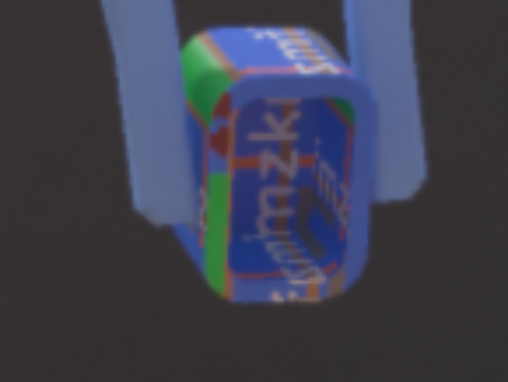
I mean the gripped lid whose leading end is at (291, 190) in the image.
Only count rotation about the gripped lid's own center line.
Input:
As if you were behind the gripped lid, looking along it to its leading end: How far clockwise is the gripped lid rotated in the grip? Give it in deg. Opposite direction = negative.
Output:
-5
